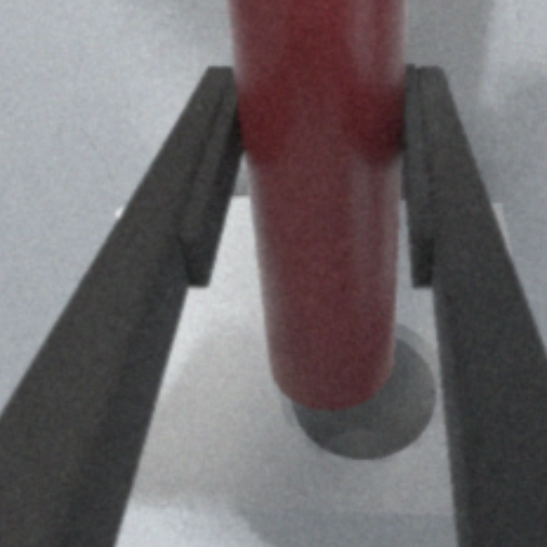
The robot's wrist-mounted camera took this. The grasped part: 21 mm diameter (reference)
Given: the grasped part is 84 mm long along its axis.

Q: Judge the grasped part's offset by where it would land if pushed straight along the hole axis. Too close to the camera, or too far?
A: Too close.
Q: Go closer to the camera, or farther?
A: Farther.
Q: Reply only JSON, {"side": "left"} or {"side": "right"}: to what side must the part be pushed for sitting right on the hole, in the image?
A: {"side": "right"}
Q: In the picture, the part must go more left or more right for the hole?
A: More right
